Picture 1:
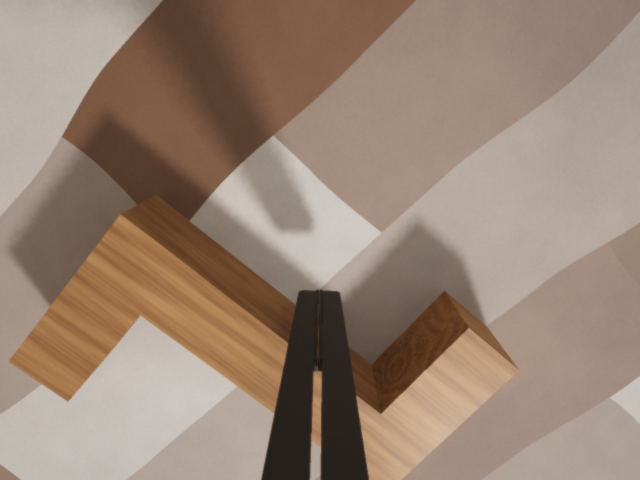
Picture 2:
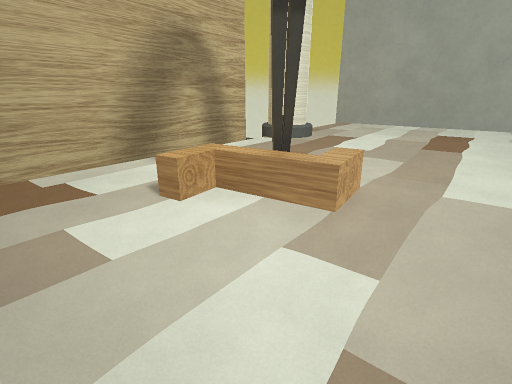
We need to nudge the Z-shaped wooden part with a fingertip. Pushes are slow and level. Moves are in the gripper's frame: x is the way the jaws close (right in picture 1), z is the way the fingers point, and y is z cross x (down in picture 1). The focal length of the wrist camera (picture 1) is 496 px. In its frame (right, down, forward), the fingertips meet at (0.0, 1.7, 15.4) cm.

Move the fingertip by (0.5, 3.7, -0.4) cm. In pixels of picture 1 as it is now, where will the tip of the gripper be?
(332, 401)

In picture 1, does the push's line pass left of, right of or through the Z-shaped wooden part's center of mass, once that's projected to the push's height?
Right of it

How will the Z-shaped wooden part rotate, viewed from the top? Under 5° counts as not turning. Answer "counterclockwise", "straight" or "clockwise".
clockwise
